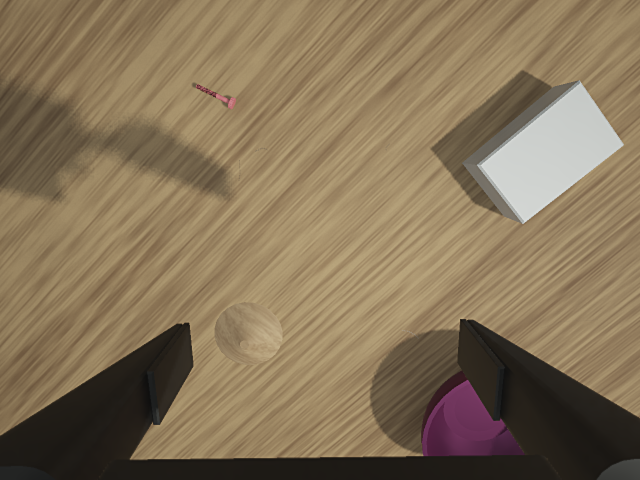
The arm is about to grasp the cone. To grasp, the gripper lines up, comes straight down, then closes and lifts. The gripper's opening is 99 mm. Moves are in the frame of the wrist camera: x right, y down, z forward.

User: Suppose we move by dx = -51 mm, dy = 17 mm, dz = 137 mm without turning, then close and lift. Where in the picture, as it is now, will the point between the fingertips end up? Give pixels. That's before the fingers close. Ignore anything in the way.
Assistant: (250, 317)

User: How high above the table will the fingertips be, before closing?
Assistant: 8 mm

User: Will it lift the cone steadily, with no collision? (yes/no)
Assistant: no
